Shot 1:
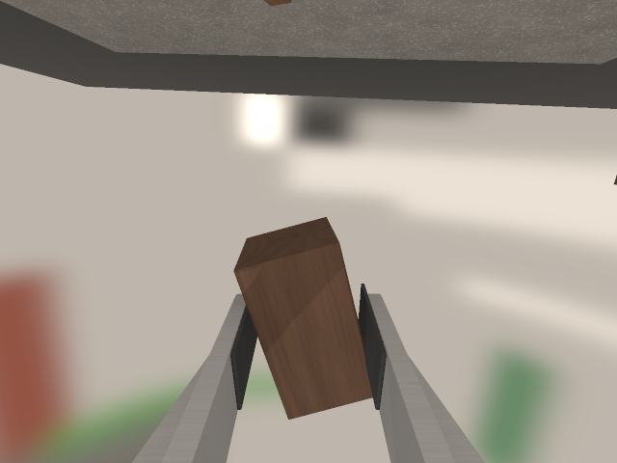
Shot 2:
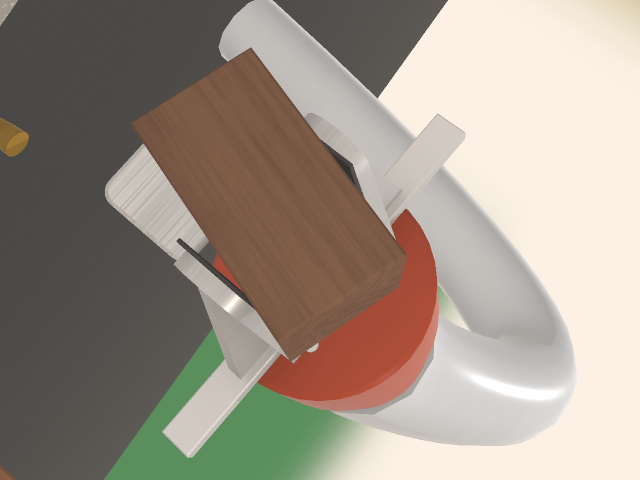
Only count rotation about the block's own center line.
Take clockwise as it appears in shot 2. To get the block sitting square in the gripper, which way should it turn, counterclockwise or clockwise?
counterclockwise
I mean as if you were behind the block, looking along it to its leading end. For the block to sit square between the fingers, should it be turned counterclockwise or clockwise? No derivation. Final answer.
clockwise
